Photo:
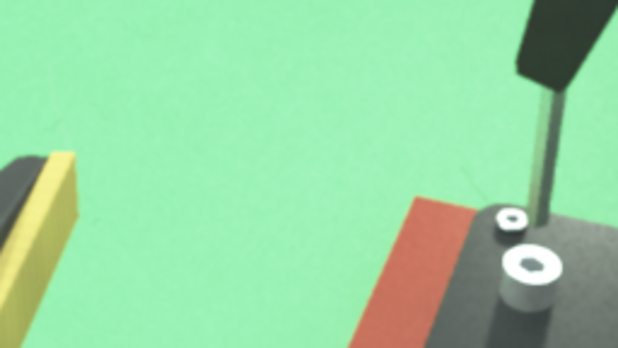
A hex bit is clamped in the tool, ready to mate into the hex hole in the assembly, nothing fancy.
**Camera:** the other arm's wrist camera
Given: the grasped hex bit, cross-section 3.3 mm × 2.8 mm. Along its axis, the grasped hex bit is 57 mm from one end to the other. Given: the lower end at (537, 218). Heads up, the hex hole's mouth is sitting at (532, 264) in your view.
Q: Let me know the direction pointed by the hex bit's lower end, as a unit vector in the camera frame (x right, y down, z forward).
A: [-0.01, 0.58, 0.82]
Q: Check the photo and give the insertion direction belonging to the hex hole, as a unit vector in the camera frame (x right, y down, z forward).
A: [-0.08, 0.81, 0.58]
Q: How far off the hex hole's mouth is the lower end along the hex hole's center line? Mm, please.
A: 9.7 mm
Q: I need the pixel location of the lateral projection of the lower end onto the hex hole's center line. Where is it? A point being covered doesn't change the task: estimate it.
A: (542, 204)
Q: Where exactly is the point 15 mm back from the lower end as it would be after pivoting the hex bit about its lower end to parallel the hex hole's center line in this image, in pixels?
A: (553, 118)
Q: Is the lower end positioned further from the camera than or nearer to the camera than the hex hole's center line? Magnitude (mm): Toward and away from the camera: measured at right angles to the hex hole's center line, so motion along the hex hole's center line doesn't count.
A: nearer, 3.1 mm
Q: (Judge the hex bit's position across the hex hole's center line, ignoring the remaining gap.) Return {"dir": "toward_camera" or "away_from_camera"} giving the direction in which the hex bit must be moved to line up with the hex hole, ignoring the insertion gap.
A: {"dir": "away_from_camera"}
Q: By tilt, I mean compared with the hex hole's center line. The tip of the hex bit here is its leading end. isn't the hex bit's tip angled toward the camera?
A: no
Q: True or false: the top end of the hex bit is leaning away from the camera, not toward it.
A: False
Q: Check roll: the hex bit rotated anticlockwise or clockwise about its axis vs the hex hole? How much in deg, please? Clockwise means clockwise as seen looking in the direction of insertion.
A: Hard to tell from this view: probably between 23.0° clockwise and 13.0° anticlockwise. I'd look again from closer, or from another side.
